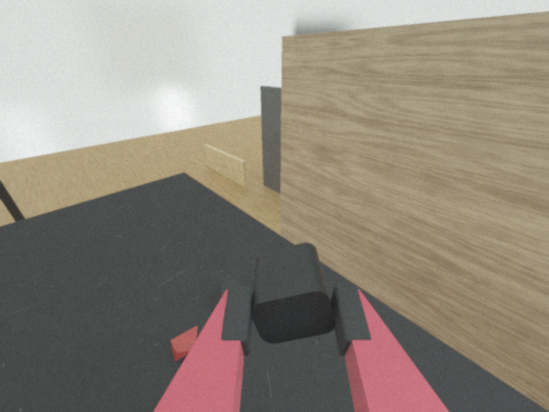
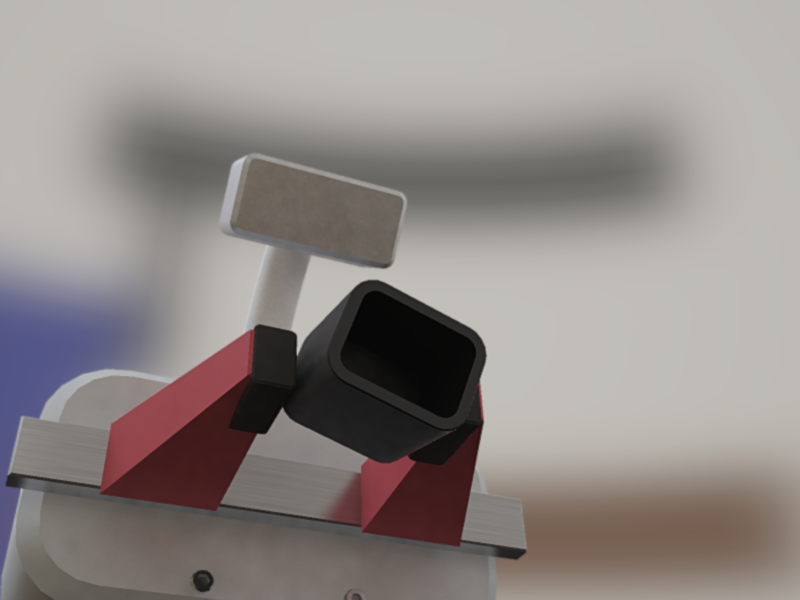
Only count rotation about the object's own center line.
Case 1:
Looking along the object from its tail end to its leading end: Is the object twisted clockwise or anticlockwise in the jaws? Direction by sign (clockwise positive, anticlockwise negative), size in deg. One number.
-16
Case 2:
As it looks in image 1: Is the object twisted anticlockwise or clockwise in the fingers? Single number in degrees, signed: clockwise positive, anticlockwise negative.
-16
